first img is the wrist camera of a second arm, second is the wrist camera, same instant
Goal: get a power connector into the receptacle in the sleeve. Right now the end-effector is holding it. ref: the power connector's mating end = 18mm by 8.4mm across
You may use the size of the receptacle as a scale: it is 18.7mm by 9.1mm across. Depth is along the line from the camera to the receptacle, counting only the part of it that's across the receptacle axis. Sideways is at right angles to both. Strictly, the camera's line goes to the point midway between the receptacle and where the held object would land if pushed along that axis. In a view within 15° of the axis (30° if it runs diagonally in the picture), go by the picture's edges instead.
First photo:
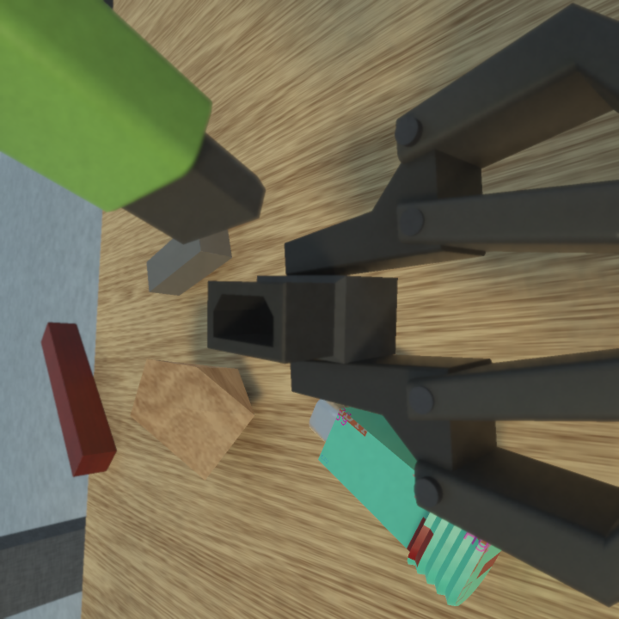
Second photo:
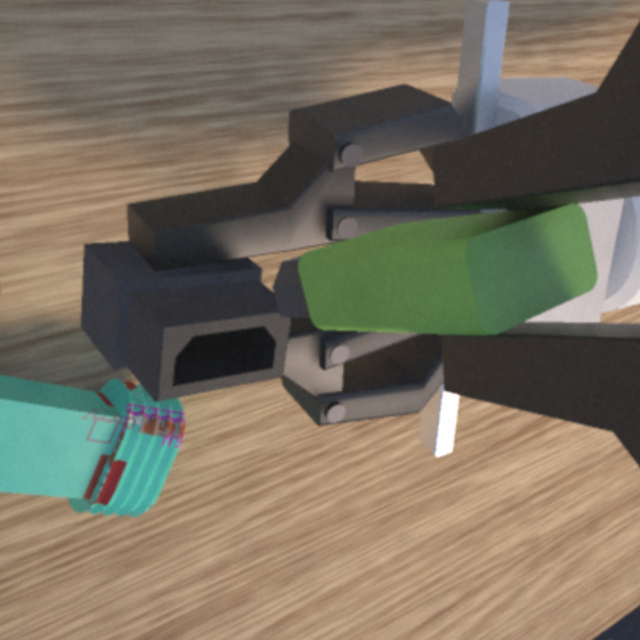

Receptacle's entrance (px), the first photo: [241, 318]
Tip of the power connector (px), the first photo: [225, 210]
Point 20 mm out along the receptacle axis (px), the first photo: [140, 324]
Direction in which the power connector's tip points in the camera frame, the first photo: [0.62, 0.38, 0.69]
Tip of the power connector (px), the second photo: [320, 276]
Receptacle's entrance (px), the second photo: [227, 354]
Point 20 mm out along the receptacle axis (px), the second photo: [284, 411]
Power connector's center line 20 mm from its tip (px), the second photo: [392, 272]
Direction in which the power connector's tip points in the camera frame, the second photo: [-0.67, 0.03, 0.74]
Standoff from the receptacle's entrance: 10.6 mm
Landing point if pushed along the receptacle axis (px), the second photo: [288, 252]
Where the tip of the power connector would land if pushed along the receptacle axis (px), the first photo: [275, 218]
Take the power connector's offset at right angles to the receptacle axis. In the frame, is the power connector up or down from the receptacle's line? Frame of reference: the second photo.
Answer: It's up from the line in the frame.
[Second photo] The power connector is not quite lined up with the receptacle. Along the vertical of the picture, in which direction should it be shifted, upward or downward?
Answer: Downward
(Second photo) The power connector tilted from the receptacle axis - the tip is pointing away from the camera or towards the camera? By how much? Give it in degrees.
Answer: 16 deg away
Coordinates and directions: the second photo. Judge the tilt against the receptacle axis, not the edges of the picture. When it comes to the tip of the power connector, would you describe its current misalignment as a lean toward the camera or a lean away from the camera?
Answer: Away
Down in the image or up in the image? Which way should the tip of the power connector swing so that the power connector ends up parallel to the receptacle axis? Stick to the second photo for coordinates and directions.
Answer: Up
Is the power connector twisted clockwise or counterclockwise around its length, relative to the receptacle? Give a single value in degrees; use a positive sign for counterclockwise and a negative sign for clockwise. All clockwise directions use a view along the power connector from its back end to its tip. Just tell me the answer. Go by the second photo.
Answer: 10
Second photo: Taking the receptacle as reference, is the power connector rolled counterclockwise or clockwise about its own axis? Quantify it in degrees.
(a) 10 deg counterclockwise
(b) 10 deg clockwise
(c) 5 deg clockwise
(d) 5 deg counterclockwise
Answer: a
